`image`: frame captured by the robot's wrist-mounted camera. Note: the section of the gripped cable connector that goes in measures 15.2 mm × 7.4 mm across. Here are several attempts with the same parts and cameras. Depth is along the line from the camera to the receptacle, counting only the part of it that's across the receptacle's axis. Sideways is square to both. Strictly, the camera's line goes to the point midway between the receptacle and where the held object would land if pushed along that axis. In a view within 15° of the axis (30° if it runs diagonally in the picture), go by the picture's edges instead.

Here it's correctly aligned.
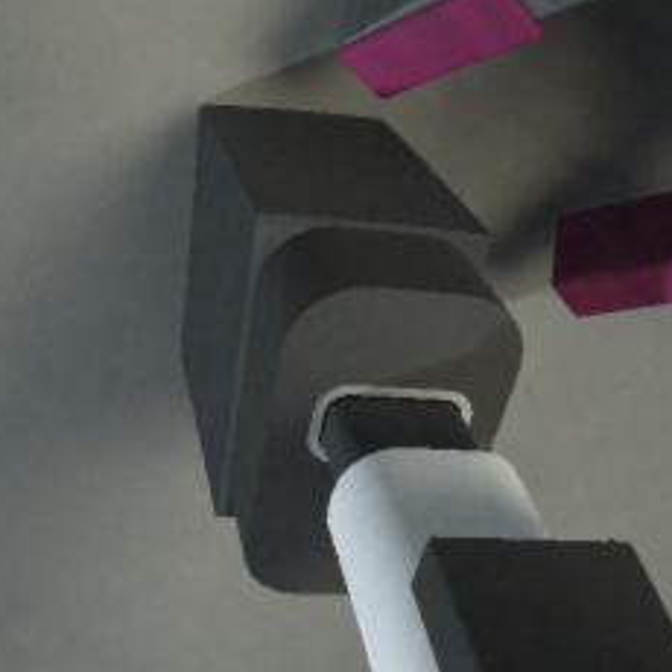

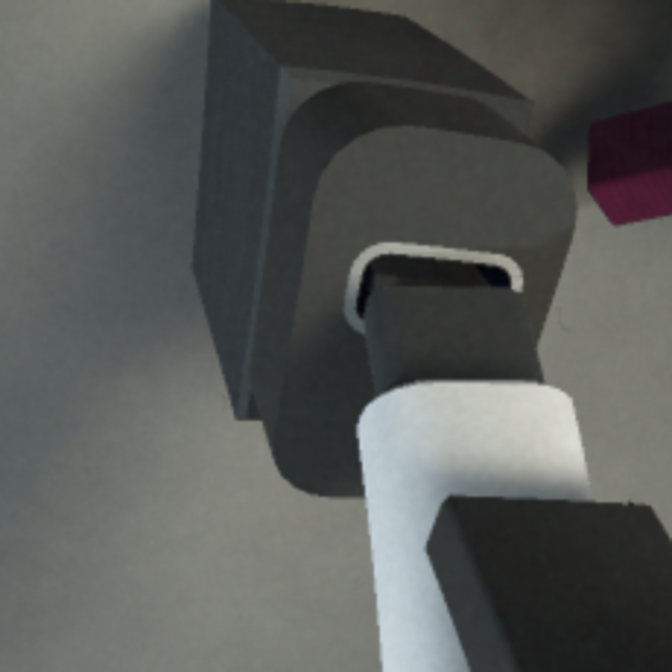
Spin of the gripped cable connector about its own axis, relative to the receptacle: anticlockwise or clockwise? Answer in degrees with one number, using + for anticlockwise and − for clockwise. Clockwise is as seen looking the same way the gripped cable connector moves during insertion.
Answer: 8.8
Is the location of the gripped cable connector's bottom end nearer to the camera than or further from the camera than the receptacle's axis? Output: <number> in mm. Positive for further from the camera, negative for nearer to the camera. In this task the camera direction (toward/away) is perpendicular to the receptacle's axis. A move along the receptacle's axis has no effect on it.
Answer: 0.2
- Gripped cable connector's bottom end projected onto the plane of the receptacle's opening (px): [435, 296]
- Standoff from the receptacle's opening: 2.1 mm

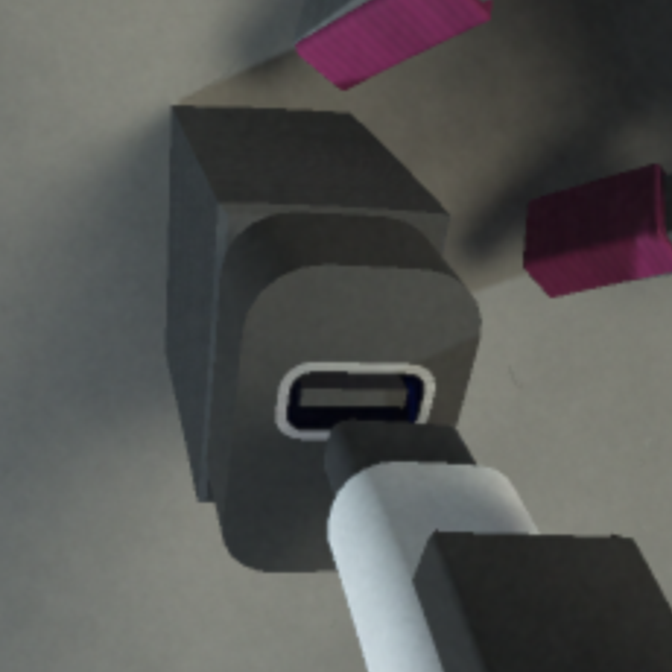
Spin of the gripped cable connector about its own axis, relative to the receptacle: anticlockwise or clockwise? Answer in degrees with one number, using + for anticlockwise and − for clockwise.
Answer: -1.4
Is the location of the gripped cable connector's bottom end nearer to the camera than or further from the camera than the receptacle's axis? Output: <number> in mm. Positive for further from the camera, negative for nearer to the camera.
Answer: 4.2
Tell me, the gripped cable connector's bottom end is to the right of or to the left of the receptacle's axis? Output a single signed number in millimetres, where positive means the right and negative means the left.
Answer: 1.4
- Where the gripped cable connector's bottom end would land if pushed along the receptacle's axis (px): [379, 423]
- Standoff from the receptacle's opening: 4.8 mm

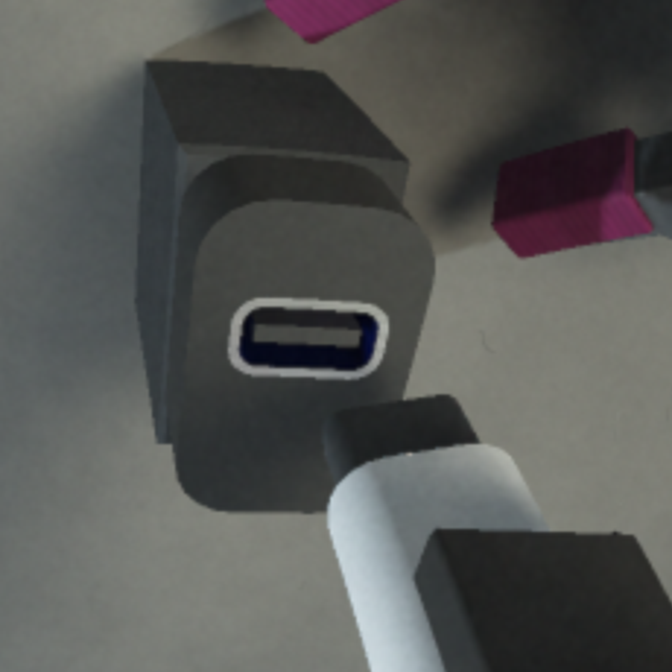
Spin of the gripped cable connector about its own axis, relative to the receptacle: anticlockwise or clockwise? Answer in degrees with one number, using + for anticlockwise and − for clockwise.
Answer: 13.9
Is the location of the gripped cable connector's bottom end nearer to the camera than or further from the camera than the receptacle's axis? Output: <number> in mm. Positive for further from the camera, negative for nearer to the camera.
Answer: 7.1
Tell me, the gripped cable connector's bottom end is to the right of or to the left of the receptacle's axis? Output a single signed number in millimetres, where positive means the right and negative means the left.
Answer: 4.4
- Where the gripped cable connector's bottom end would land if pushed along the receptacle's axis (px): [365, 371]
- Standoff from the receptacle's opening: 10.7 mm

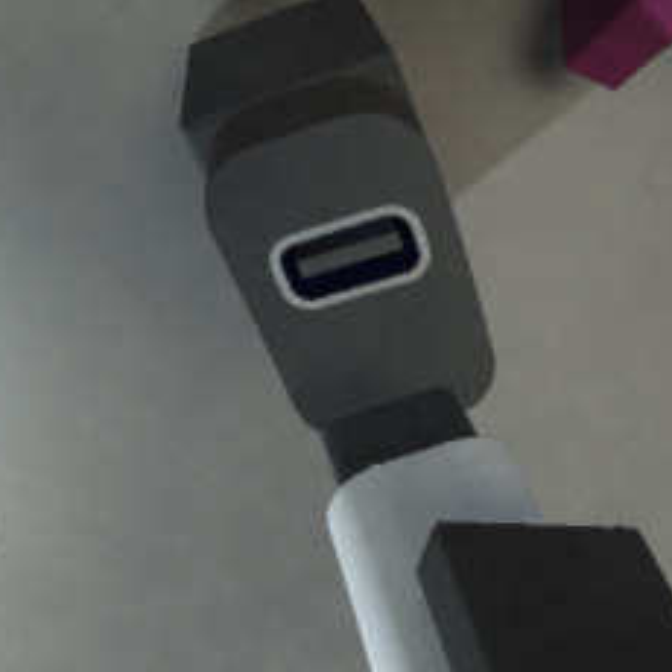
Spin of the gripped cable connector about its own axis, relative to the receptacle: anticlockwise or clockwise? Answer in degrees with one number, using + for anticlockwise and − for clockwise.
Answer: -3.7
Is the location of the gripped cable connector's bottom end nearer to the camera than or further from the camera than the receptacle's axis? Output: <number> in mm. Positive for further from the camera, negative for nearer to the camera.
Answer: 11.6
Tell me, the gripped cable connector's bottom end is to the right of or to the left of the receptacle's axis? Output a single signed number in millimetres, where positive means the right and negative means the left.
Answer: 0.9
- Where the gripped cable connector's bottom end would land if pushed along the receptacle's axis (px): [375, 339]
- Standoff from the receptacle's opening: 17.0 mm

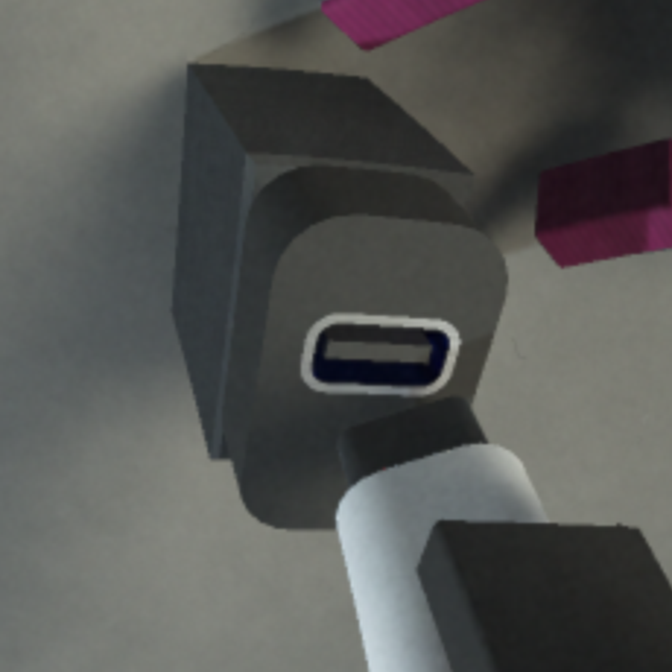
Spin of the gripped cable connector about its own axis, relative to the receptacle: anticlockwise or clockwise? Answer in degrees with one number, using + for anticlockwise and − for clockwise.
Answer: 27.0
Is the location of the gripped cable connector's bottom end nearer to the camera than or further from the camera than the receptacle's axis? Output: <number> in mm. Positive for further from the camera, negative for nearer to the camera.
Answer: 5.8
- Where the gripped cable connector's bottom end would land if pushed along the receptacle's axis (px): [387, 398]
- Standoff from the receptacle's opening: 7.1 mm

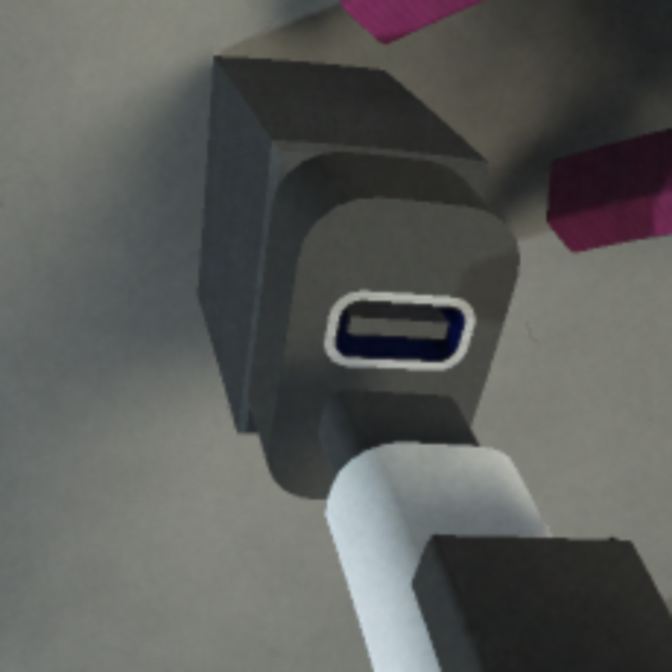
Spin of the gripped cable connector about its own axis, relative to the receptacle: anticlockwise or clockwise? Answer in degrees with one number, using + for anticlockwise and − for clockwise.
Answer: -2.1
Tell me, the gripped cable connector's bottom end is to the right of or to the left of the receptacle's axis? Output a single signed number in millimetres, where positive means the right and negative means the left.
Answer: -5.8
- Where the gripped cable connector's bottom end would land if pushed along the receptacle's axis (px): [356, 352]
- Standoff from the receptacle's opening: 12.8 mm

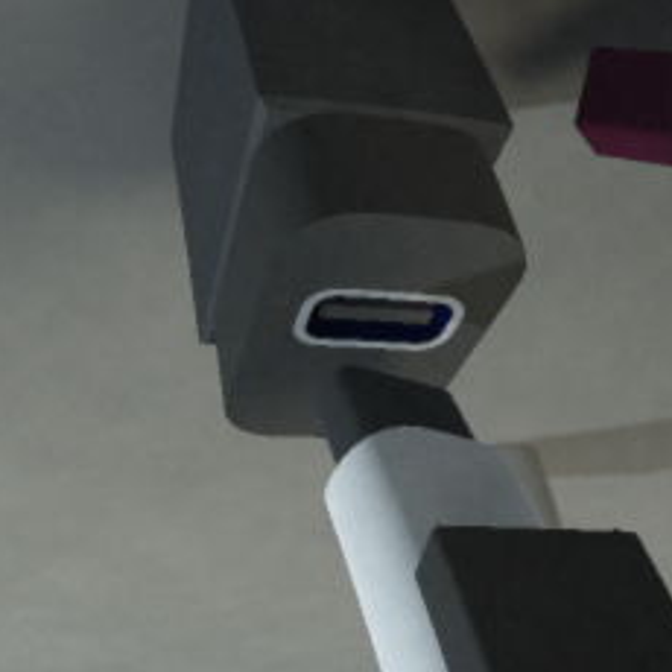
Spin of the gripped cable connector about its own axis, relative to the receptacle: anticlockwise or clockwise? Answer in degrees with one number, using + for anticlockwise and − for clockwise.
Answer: -15.6
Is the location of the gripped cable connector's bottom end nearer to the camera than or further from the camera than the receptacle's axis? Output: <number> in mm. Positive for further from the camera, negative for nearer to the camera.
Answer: 2.7
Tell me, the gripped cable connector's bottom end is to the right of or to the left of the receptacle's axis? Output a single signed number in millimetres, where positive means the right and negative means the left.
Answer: -1.4
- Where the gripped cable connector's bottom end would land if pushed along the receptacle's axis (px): [370, 336]
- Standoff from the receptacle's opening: 8.3 mm
